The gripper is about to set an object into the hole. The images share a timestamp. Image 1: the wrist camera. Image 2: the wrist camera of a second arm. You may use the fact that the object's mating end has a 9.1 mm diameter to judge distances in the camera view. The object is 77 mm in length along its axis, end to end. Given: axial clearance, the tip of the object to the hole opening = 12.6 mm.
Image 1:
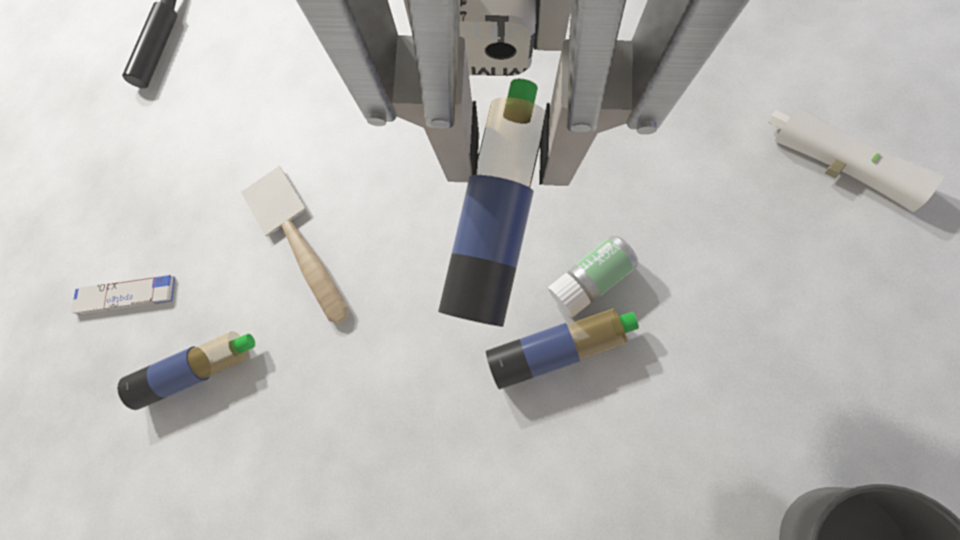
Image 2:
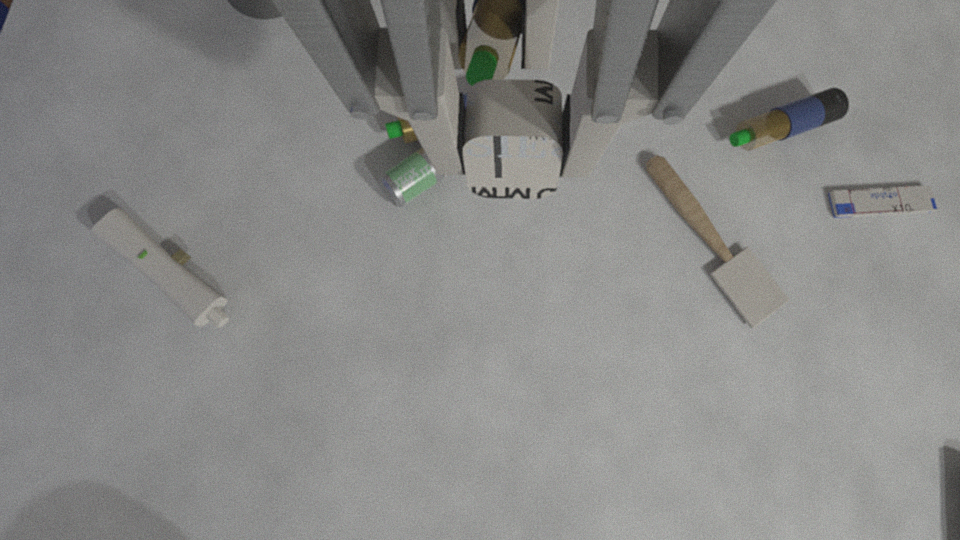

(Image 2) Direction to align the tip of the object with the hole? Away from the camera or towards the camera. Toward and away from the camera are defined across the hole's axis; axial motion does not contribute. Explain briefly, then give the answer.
Image 2: tip at (478, 79), hole at (501, 113)
Image 1: tip at (524, 84), hole at (500, 51)
Let g be the gap along the axis, d the offset away from image 2's camera, and s the offset to the right in image 2
s ≈ -8.3 mm
In image 2 it looks 10.9 mm out along the axis: 0.78 g - 0.63 d - 0.02 s = 10.9
In image 1 it looks 9.6 mm out along the axis: 0.86 g + 0.51 d + 0.05 s = 9.6
Solving: g = 12.5 mm, d = -1.5 mm
Final answer: Away

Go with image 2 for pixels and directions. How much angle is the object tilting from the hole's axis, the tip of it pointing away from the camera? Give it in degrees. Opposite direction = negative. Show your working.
Tip at (478, 79)
30 mm back along its center line: (498, 21)
If it were straight, that would be at (482, 13)
The difference has a component of 5.7 px away from the camera
At about 2.27 px/mm, that's 5.7 / 2.27 = 2.5 mm
Its rear end leans asin(2.5 / 30) = 5° that way, so its tip points towards the camera
Final answer: -5
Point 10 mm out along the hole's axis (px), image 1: (499, 79)
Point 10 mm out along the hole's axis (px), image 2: (502, 89)
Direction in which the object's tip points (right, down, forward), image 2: [-0.24, 0.86, -0.46]
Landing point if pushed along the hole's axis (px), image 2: (476, 109)
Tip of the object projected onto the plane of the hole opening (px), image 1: (525, 48)

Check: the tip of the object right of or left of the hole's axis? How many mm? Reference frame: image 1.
Right, 8.2 mm

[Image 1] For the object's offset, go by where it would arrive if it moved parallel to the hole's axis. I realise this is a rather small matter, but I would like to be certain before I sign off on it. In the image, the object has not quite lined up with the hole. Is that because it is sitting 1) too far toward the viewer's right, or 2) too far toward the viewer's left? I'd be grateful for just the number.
1
